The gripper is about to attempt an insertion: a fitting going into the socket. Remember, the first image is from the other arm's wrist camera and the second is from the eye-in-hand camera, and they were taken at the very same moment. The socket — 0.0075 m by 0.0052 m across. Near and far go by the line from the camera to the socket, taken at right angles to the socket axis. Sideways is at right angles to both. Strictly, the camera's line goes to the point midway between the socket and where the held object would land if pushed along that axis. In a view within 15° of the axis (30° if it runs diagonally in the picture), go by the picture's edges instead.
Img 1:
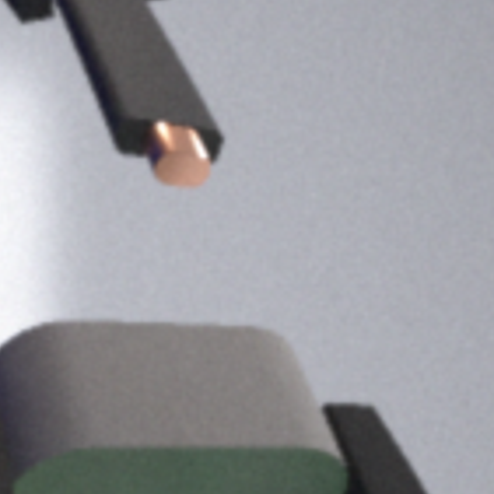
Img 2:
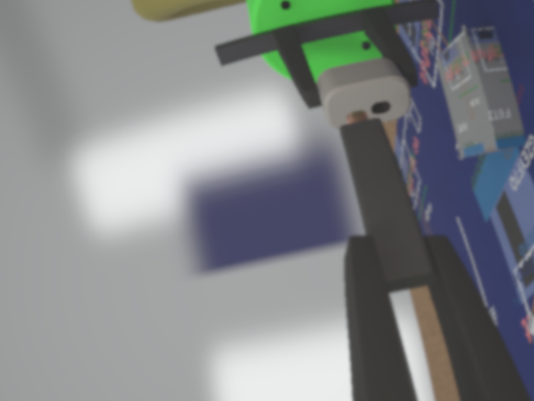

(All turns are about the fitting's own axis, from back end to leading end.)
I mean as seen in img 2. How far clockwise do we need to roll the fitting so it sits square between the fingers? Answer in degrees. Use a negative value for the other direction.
19

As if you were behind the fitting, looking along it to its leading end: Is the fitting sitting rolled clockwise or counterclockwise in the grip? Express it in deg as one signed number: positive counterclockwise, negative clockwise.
19

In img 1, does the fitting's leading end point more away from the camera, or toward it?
toward
